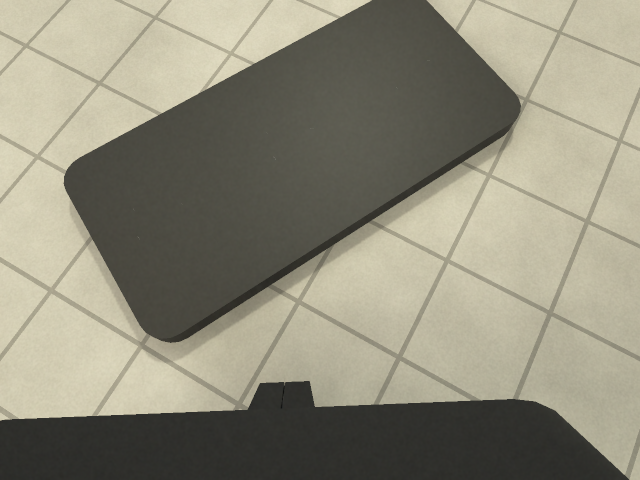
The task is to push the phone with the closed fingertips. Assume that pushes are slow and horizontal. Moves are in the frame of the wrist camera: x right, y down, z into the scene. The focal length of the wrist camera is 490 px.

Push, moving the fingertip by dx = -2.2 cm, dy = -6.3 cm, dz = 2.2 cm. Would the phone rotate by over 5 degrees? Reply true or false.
true
